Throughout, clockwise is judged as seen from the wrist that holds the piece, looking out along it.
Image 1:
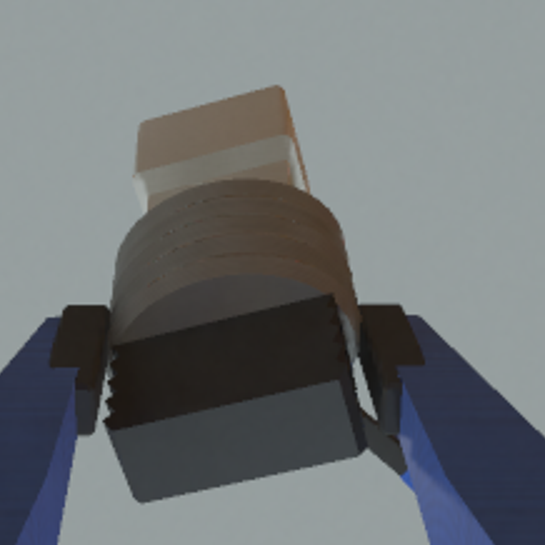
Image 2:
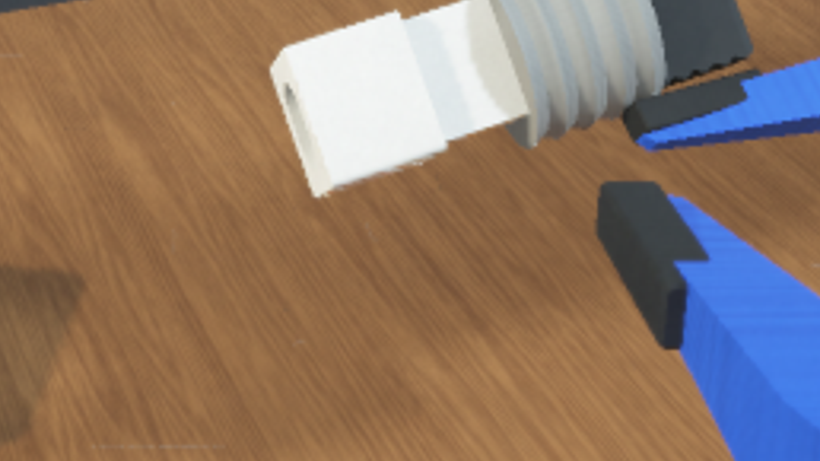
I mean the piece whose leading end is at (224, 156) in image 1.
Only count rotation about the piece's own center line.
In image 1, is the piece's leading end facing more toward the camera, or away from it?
Away
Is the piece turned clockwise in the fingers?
No
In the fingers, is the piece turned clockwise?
No
